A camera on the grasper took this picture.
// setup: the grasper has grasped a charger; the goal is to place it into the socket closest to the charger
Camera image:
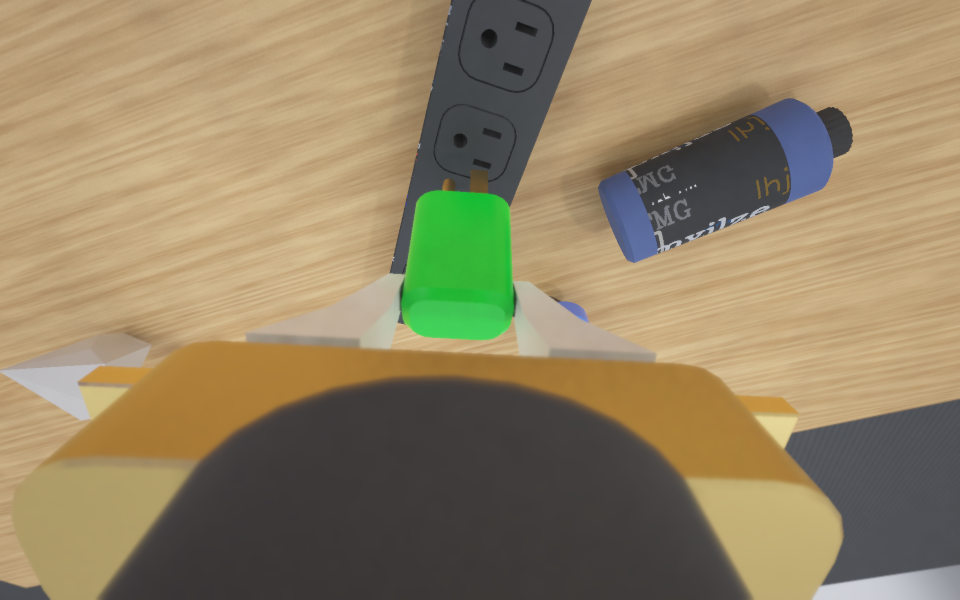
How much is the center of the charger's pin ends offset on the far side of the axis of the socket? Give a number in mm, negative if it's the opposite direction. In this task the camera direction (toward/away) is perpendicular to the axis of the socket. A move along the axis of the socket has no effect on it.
+10.5
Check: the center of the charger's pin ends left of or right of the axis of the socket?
Left
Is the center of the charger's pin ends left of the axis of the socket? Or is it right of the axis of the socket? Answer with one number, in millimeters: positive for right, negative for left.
-2.9
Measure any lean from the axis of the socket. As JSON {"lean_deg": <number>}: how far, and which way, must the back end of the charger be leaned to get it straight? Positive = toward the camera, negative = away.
{"lean_deg": 13}
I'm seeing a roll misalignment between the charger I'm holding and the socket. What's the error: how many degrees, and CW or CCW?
13° CCW
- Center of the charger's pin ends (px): (464, 183)
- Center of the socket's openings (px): (474, 145)
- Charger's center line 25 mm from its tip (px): (462, 229)
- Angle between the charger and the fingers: 28°
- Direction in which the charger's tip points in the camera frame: [0.01, -0.79, 0.61]
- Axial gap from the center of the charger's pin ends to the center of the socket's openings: 12.4 mm
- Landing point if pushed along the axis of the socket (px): (465, 170)
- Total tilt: 13°
